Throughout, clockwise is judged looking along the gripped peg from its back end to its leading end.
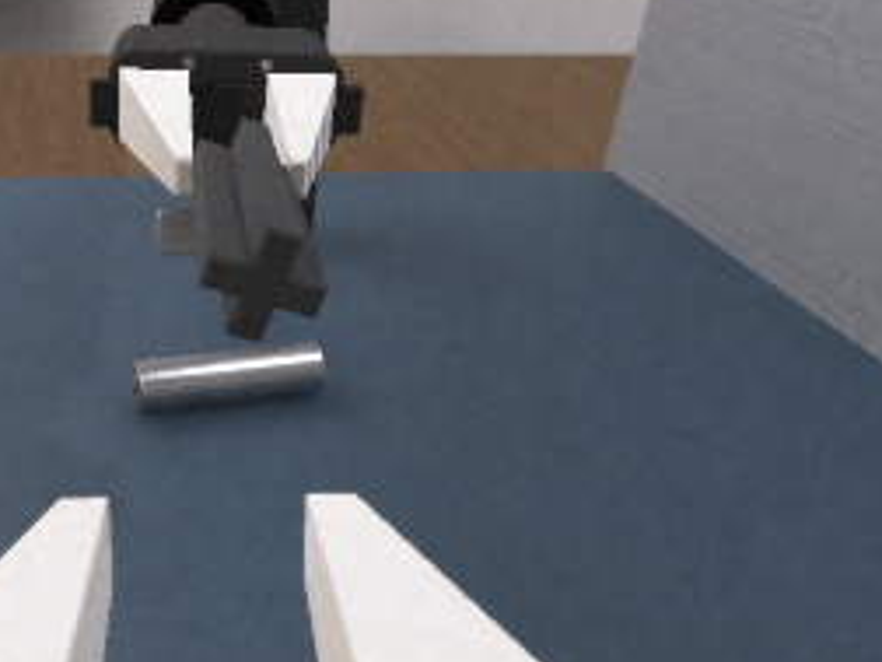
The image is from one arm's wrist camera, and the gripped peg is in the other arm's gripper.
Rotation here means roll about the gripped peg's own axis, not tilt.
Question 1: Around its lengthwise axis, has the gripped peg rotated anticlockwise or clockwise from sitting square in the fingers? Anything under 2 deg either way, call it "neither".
Anticlockwise
